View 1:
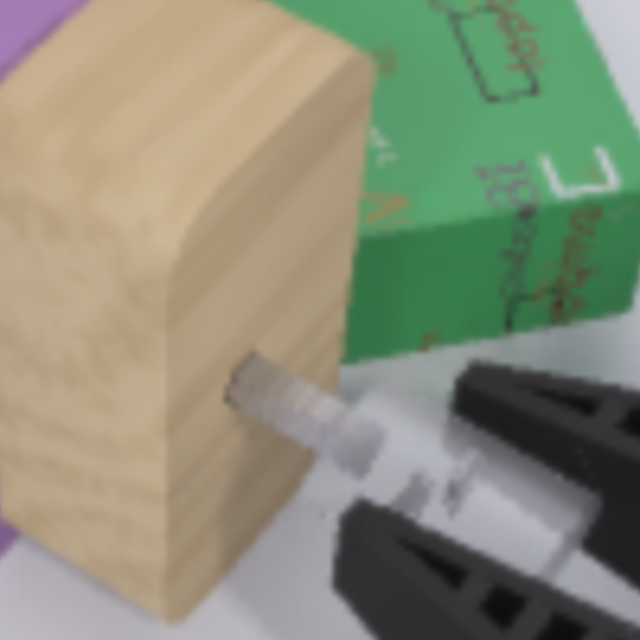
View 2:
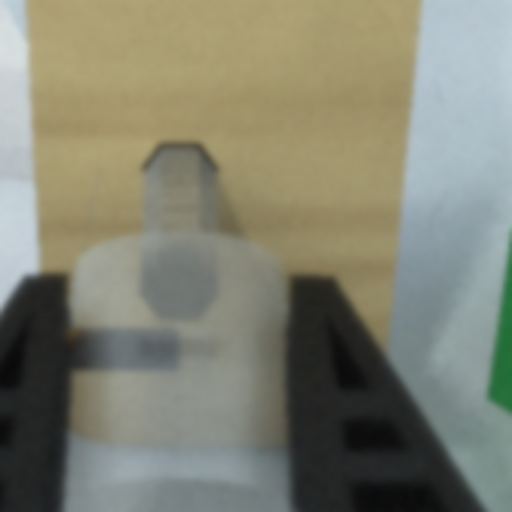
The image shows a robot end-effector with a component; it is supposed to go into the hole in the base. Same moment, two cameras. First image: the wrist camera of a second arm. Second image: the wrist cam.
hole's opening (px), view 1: [242, 377]
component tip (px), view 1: [244, 378]
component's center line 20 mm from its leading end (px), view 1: [405, 472]
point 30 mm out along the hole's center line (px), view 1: [488, 521]
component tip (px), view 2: [180, 170]
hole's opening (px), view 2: [180, 169]
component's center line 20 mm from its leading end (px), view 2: [178, 332]
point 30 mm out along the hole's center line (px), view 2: [178, 429]
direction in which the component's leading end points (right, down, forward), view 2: [0.00, -0.51, 0.86]
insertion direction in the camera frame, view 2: [0.00, -0.51, 0.86]
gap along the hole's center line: 0.1 mm
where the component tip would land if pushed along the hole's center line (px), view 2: [180, 169]
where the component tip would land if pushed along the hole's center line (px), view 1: [242, 377]
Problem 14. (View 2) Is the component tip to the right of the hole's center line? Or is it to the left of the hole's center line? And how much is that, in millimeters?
0.0 mm
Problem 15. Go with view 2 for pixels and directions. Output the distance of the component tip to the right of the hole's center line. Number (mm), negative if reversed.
0.0
